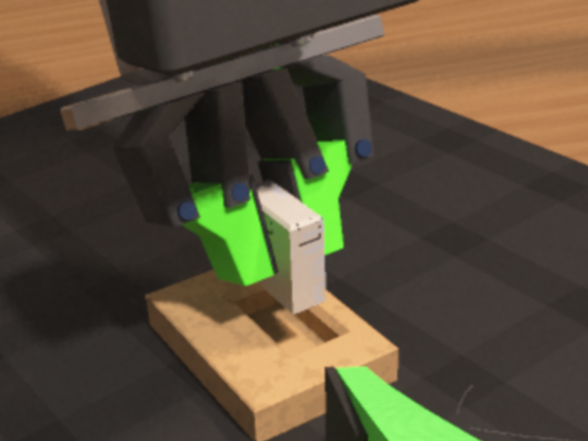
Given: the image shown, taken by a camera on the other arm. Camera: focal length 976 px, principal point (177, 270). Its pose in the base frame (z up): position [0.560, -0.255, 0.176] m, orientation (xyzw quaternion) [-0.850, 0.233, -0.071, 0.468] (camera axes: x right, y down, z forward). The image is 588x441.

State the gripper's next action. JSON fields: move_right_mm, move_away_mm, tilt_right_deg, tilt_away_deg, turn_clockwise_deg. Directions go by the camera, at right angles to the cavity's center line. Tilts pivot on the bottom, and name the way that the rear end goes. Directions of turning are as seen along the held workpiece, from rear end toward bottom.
{"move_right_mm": 0.0, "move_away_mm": 1.0, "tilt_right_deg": 0, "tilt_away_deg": 0, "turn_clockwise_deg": 0}

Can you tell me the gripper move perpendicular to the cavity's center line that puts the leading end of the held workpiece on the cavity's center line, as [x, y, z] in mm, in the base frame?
[0.5, 0.9, 0.0]

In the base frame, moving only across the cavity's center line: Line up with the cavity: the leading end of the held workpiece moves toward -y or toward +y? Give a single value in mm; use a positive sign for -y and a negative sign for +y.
-0.9

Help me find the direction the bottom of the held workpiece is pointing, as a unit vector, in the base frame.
[0.00, 0.00, -1.00]

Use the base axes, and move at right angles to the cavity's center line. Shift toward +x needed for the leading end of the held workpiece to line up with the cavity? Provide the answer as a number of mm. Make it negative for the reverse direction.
0.5

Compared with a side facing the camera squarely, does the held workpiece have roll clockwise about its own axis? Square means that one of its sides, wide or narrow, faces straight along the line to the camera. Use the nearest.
No

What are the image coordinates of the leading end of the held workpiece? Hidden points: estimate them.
(283, 288)

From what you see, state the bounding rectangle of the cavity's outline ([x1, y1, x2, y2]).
[232, 278, 340, 351]

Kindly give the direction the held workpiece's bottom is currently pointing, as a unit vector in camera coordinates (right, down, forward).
[0.10, 0.83, 0.55]

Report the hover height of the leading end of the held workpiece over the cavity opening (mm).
9.2 mm

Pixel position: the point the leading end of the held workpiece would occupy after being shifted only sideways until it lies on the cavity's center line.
(283, 286)

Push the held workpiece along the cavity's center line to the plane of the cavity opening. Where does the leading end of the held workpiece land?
(284, 315)
